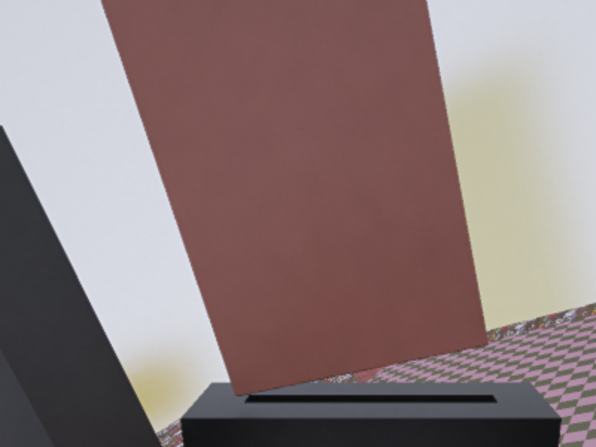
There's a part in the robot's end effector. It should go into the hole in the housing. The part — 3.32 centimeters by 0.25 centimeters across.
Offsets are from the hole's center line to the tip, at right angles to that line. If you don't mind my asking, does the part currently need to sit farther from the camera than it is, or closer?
farther

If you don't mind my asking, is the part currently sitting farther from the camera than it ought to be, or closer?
closer

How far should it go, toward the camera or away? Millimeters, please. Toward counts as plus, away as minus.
-5.4 mm

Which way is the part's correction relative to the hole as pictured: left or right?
Right

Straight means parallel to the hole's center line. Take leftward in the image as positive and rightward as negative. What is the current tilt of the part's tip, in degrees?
-14°

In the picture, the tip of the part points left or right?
right

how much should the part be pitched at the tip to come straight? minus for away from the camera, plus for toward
+3°

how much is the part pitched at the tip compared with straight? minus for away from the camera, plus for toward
-3°

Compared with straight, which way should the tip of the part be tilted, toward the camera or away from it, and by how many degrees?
Toward the camera, 3°
